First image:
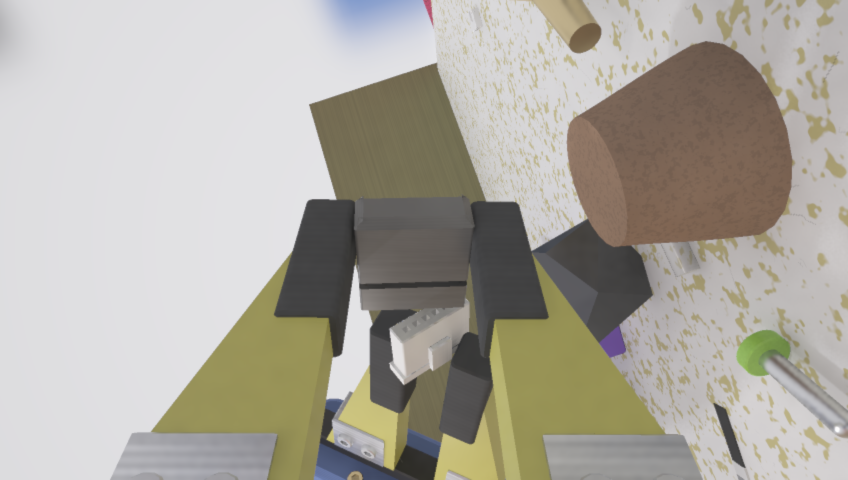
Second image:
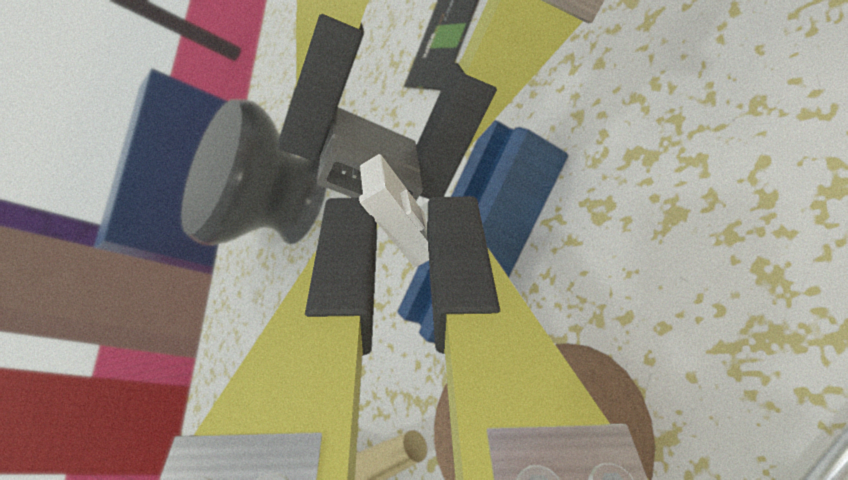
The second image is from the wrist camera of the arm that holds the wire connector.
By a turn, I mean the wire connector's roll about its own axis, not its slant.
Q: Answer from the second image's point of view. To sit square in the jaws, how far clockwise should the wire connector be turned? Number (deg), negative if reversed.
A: 31
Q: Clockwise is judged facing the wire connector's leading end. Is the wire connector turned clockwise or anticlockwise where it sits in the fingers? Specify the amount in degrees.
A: Clockwise, 31°
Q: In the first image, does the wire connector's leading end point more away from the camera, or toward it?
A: Toward
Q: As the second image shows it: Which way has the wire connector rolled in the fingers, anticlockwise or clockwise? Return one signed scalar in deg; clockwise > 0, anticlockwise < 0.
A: -31
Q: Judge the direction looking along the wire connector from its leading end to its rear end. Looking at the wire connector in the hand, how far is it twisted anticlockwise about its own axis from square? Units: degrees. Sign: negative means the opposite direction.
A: -31
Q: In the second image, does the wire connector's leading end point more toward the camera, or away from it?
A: Away
